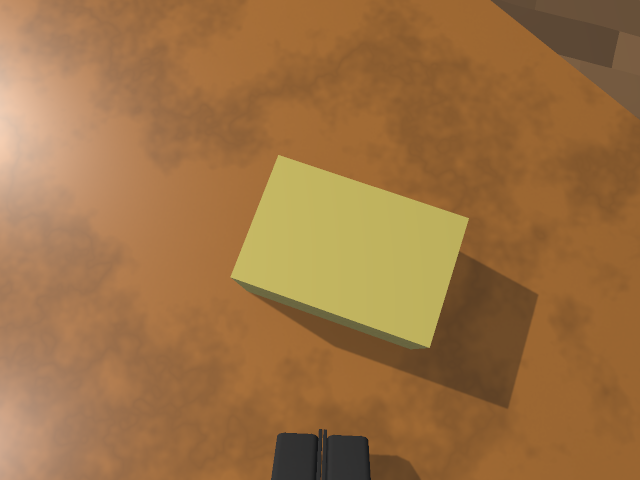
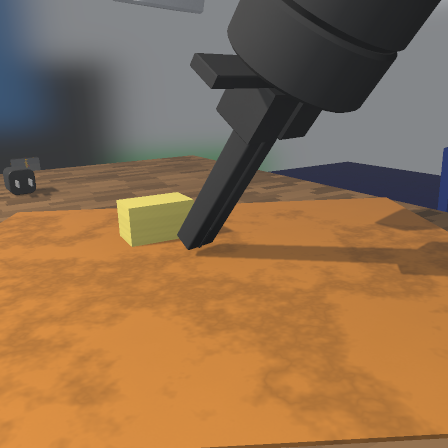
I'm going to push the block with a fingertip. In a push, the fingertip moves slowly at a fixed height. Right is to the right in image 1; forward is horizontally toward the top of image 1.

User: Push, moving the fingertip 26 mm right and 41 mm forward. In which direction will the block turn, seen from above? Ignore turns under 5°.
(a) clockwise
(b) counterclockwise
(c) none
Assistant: b

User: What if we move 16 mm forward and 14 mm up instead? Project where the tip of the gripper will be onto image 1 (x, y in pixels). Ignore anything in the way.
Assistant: (321, 380)
